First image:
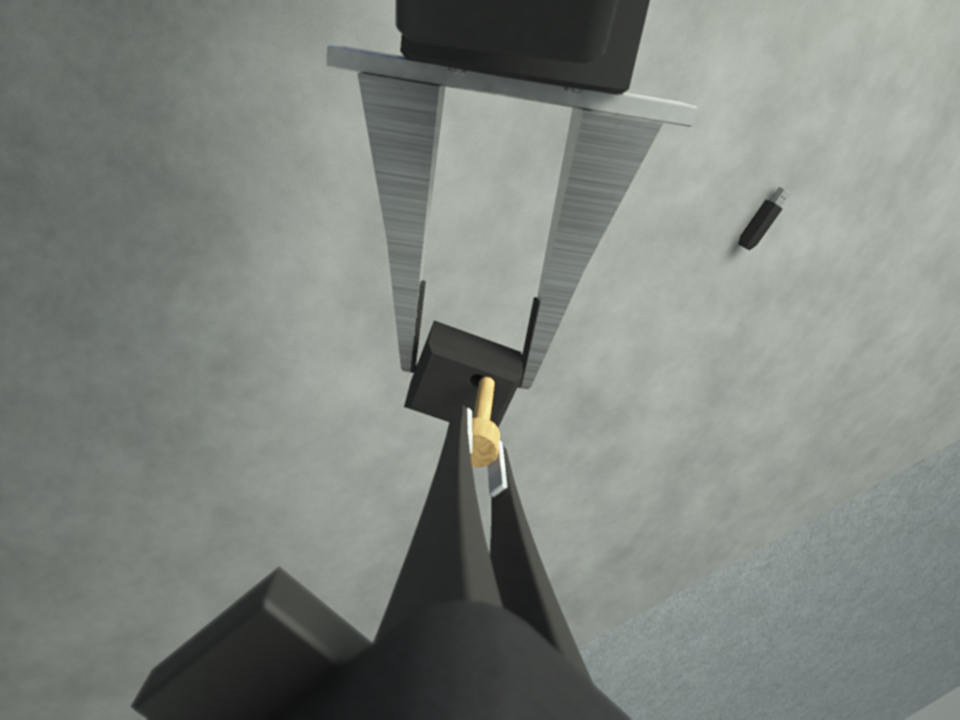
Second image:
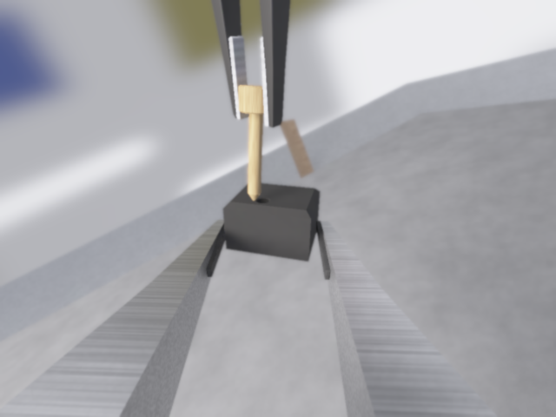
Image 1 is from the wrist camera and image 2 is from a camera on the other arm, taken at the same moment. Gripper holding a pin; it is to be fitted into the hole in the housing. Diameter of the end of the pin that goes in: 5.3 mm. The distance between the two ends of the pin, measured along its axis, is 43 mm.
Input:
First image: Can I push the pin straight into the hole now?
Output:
No. Swing the pin's rear end 3° to the right, pivoting on its tip. Move the pin 3.7 mm to the left and 1.6 mm further from the camera. Then guide it straight in.
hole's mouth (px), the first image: (477, 381)
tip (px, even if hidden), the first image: (487, 379)
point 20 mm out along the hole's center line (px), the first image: (475, 410)
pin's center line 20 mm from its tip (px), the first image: (482, 409)
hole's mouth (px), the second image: (263, 200)
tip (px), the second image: (254, 199)
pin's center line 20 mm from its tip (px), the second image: (255, 151)
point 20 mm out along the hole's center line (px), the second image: (262, 152)
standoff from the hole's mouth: 1.1 mm
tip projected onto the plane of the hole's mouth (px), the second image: (254, 202)
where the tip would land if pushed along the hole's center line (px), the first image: (487, 377)
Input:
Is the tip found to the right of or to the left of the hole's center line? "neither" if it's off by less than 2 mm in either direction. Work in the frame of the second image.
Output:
left
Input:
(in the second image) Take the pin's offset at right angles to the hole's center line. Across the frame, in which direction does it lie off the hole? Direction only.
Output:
left
